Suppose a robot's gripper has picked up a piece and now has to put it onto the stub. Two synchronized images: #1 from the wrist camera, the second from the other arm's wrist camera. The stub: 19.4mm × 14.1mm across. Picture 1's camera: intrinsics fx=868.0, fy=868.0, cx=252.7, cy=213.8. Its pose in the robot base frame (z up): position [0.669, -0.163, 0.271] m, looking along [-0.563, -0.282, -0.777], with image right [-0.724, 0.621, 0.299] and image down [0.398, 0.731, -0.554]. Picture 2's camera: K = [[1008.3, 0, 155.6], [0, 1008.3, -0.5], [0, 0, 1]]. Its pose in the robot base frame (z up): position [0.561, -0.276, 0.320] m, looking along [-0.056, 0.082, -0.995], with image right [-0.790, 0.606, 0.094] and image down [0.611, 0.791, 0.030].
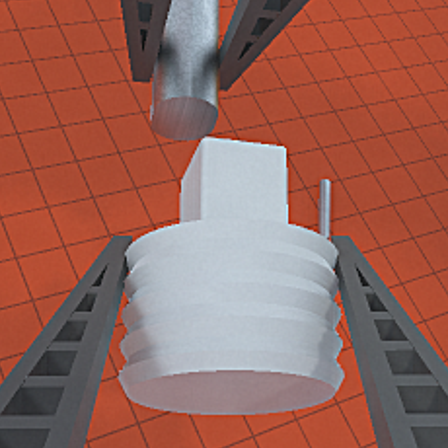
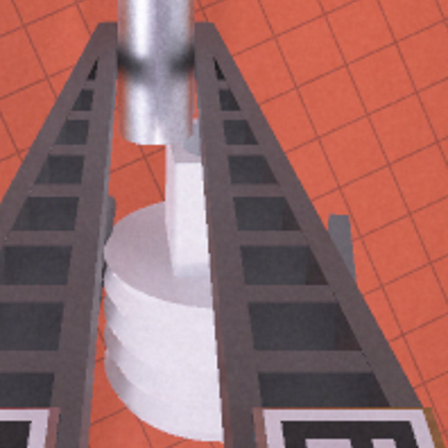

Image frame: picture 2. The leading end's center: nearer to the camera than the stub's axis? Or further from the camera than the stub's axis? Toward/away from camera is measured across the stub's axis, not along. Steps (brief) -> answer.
Picture 2: leading end at (217, 139), stub at (156, 126)
Picture 1: leading end at (231, 165), stub at (184, 119)
Let g be the gap along the axis, d the offset away from picture 2's camera, and s the offset to the right in picture 2
s ≈ 11.9 mm
In picture 2 it looks 2.5 mm out along the axis: 0.94 g - 0.34 d + 0.01 s = 2.5
In picture 1 it looks 10.0 mm out along the axis: 0.87 g + 0.49 d + 0.05 s = 10.0
Solving: g = 5.8 mm, d = 8.9 mm
Final answer: Further
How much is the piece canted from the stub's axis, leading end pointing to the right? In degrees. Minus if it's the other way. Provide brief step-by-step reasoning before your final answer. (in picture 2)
Leading end at (217, 139)
50 mm back along its center line: (214, 363)
If it were straight, that would be at (214, 364)
The difference has a component of 0.2 px to the left
At about 4.78 px/mm, that's 0.2 / 4.78 = 0.0 mm
Its rear end leans asin(0.0 / 50) = 0° that way
Final answer: 0
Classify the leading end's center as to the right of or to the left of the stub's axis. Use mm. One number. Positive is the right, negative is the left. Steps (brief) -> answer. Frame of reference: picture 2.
Leading end at (217, 139), stub at (156, 126)
Gap along the axis ≈ 5.8 mm
Pushed straight on, it lands at (217, 111)
Its miss has a component of 61.7 px to the right
Scale that way ≈ 5.19 px/mm
Offset = 61.7 / 5.19 = 11.9 mm
Final answer: 11.9
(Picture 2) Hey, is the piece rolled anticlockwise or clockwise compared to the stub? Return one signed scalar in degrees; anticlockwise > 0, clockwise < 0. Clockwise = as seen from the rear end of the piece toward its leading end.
-4
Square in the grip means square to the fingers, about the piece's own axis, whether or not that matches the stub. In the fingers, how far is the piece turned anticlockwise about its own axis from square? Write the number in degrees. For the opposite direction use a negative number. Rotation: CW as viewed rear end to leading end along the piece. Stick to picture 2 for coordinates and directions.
-15
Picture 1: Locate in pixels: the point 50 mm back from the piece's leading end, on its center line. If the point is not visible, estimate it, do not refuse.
(231, 384)
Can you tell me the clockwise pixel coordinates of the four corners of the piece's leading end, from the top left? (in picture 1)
(202, 135), (288, 146), (256, 191), (179, 183)
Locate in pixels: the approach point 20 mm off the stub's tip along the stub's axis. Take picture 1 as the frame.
(182, 203)
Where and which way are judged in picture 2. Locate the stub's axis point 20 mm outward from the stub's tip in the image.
(156, 224)
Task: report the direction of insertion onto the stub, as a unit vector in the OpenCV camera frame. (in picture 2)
[0.00, -0.97, -0.23]
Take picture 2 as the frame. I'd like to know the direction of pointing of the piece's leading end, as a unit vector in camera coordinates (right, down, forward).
[0.00, -0.97, -0.23]
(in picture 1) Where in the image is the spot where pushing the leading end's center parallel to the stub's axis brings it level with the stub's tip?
(231, 142)
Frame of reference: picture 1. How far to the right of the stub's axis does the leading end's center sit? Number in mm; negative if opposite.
10.7
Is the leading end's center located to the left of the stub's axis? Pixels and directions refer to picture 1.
No
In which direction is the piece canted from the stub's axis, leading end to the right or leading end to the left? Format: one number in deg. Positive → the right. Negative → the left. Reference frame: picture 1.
0
